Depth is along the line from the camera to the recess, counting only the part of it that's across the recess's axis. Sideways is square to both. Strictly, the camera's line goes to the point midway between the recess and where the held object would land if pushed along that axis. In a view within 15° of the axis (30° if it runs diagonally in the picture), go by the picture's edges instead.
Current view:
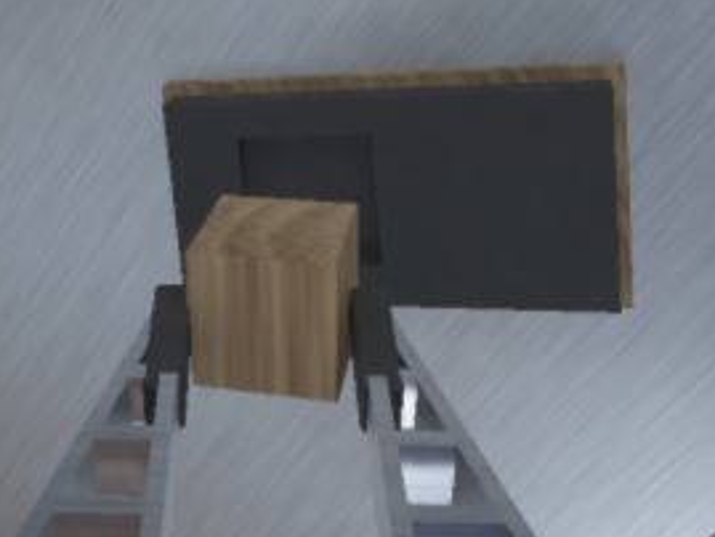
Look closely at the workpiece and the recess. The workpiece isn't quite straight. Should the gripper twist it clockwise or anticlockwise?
anticlockwise
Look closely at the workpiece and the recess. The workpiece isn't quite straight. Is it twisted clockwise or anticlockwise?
clockwise
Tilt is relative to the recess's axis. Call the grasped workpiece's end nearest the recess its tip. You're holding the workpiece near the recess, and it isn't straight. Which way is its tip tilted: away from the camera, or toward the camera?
toward
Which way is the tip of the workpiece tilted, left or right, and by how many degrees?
Left, 3 degrees
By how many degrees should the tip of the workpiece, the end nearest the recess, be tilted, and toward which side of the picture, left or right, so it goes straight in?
3° to the right
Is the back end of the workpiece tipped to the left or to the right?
right
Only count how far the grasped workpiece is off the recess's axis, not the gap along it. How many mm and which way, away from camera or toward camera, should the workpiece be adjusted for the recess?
3 mm away from the camera.
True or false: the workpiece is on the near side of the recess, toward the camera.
True
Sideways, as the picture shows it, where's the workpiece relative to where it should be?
Too far right
